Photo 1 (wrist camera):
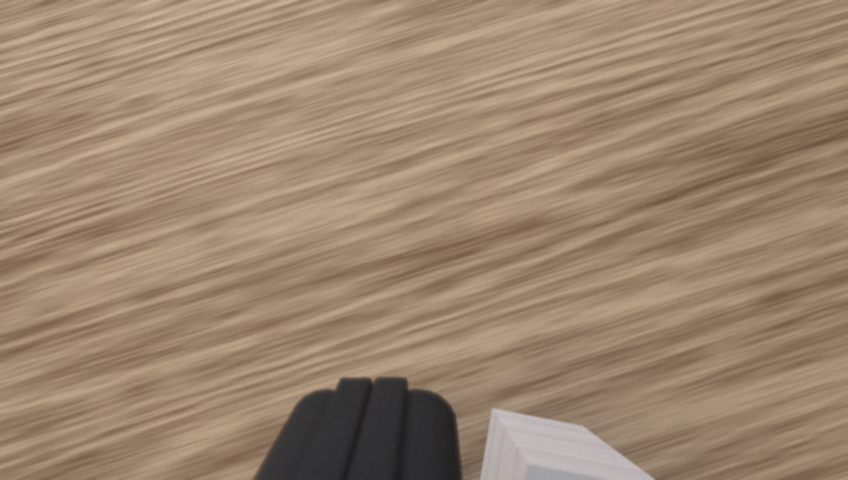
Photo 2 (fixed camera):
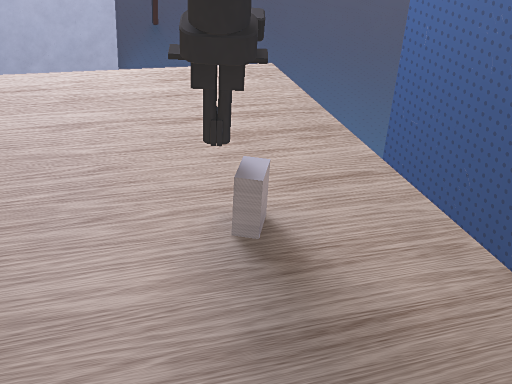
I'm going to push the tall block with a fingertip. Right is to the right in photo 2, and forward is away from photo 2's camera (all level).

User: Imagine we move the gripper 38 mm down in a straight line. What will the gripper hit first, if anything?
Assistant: Nothing
